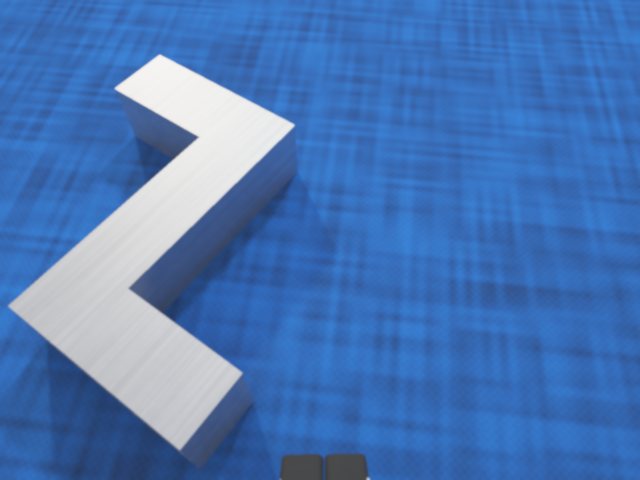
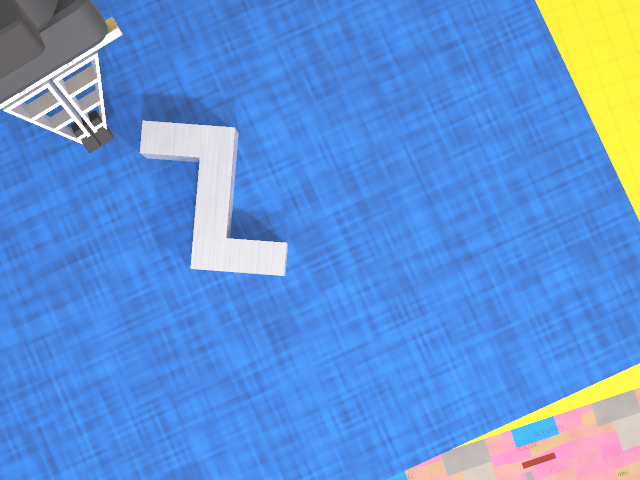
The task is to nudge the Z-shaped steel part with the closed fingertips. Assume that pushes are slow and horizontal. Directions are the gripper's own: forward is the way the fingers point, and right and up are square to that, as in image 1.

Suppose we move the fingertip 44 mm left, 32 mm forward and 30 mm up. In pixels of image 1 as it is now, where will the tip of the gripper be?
(162, 308)

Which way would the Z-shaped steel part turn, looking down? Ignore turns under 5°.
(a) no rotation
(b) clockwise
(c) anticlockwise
b

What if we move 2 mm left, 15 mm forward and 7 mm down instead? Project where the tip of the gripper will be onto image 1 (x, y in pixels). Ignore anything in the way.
(314, 464)
